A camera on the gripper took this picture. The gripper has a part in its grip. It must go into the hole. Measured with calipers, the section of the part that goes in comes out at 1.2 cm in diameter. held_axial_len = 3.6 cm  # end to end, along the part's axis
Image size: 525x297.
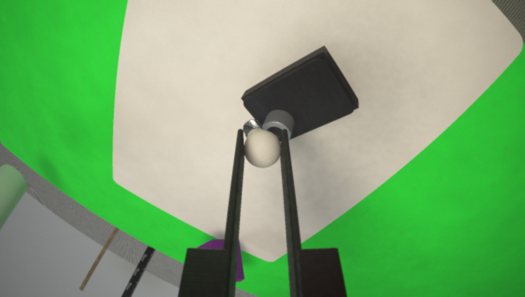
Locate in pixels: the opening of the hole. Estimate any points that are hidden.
[275, 134]

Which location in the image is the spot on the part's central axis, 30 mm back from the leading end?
[264, 153]

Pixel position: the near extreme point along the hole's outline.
[278, 127]

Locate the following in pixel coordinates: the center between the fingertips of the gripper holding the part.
[262, 144]

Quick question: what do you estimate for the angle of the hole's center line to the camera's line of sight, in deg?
41°

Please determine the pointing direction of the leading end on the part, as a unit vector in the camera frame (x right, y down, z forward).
[-0.28, -0.56, 0.78]

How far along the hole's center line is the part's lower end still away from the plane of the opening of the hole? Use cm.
0.75 cm

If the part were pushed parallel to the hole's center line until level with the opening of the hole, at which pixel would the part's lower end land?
[254, 120]

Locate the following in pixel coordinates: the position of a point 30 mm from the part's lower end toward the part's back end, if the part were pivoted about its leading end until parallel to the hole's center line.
[236, 158]

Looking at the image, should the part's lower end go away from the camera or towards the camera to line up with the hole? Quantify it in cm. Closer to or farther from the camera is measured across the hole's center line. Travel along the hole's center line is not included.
Away, 0.43 cm

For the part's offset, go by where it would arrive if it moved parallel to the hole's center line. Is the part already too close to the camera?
Yes

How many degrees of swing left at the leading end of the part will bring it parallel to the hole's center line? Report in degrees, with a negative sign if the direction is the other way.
-27

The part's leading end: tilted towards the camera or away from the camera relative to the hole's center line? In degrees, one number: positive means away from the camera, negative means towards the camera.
17

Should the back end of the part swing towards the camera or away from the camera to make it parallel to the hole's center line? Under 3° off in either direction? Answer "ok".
Away
